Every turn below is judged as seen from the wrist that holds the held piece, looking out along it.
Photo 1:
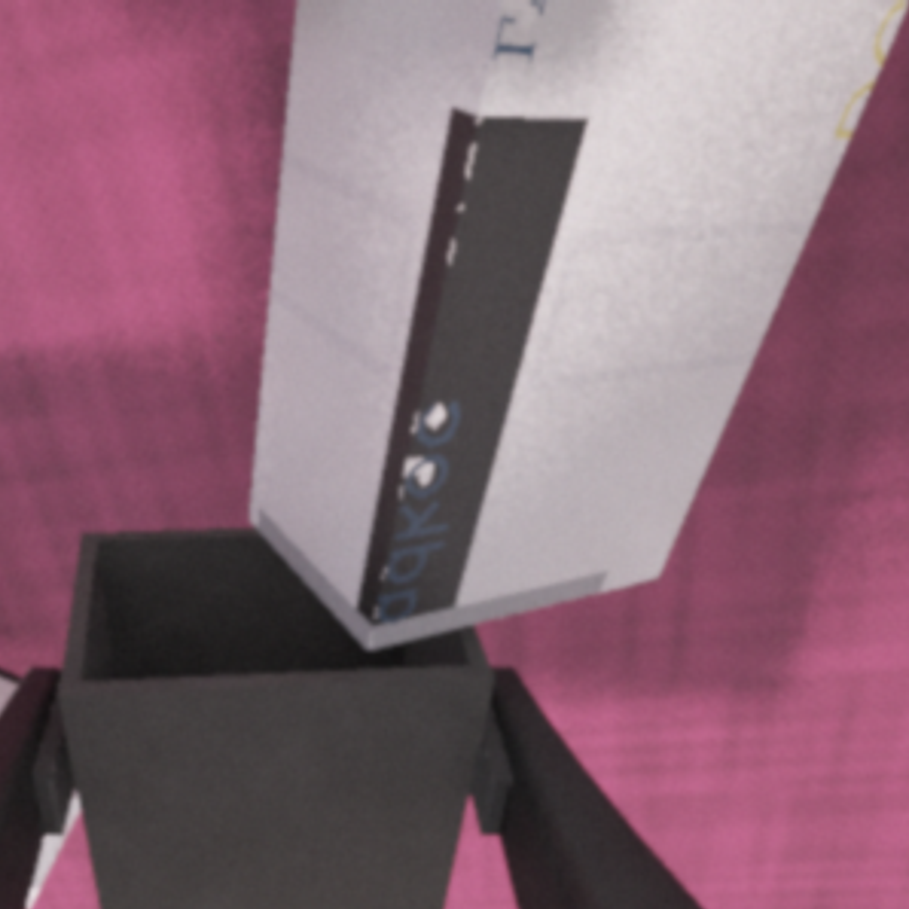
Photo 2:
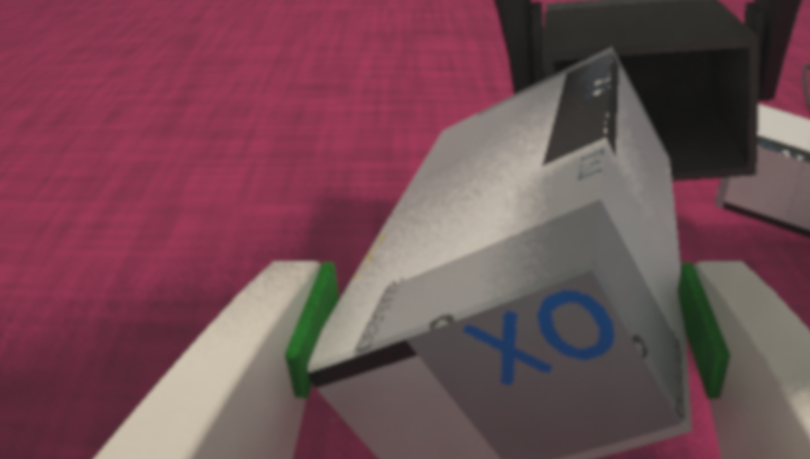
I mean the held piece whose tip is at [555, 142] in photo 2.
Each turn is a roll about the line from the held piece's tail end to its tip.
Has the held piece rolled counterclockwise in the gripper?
Yes
